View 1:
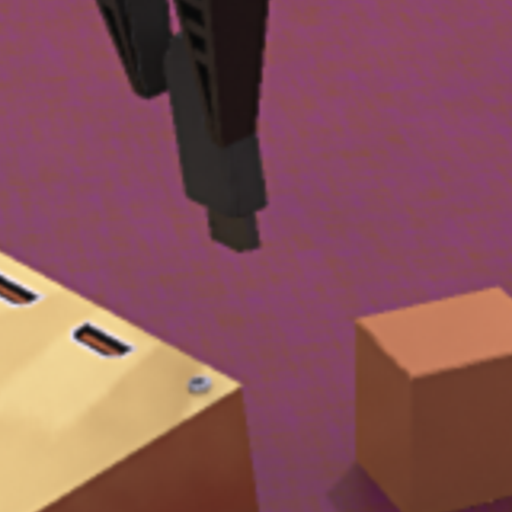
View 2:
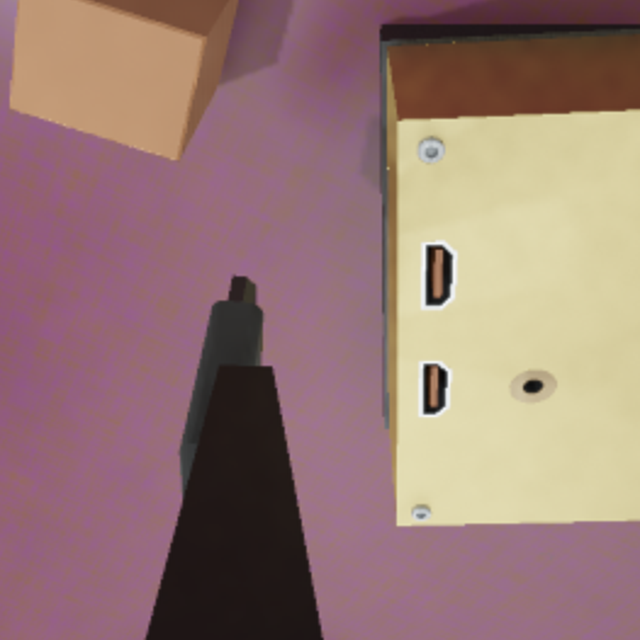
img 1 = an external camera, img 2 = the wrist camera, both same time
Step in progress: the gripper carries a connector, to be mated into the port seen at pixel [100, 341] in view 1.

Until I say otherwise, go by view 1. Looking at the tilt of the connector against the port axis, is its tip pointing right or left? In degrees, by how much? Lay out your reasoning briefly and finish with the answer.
Tip at [233, 242]
20 mm back along its center line: [218, 151]
If it were straight, that would be at [221, 157]
The difference has a component of 1.0 px left
At about 5.03 px/mm, that's 1.0 / 5.03 = 0.2 mm
Its tail end leans asin(0.2 / 20) = 1° that way, so its tip points right
Answer: 1 deg right
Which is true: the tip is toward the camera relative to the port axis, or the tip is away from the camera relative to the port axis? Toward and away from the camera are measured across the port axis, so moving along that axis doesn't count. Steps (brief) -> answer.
View 1: tip at [233, 242], port at [100, 341]
View 2: tip at [244, 301], port at [438, 276]
Let g be the gap along the axis, d the offset away from view 1's camera, and s the offset to the right in view 1
s ≈ 28.8 mm
In view 1 it looks 14.6 mm out along the axis: 0.84 g + 0.54 d - 0.02 s = 14.6
In view 2 it looks -36.1 mm across the axis (right is positive): -0.7 d - 0.71 s = -36.1
Solving: g = 3.7 mm, d = 22.4 mm
Answer: away
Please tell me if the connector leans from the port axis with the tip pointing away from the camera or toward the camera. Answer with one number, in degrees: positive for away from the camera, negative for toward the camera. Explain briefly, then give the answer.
If it were straight, the connector would be seen about 59° from end-on
It's seen about 67° from end-on
Its tail end leans 67 - 59 = 8° away from the camera, so its tip points toward the camera
Answer: -8
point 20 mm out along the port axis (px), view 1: [85, 254]
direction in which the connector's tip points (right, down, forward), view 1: [0.12, 0.95, 0.29]
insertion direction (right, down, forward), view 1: [0.09, 0.90, 0.43]
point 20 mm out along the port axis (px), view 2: [451, 348]
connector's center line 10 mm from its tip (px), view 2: [236, 342]
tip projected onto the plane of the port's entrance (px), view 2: [245, 289]
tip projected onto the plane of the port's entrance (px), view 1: [235, 258]
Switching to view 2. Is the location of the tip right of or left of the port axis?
left
